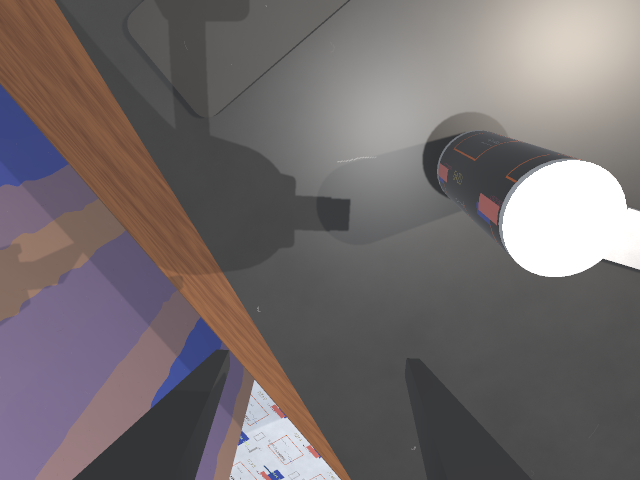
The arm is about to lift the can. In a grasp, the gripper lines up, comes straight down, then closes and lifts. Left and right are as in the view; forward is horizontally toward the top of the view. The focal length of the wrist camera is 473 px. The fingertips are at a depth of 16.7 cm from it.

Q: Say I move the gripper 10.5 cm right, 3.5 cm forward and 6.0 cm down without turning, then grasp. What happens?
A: It's held firmly, and lifts cleanly.

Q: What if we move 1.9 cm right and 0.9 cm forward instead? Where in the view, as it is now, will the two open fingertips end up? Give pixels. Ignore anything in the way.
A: (282, 336) and (461, 344)

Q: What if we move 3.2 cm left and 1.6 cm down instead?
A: (156, 333) and (316, 341)

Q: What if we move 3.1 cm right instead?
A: (318, 358) and (495, 367)

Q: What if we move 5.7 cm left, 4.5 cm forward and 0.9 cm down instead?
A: (61, 226) and (241, 234)
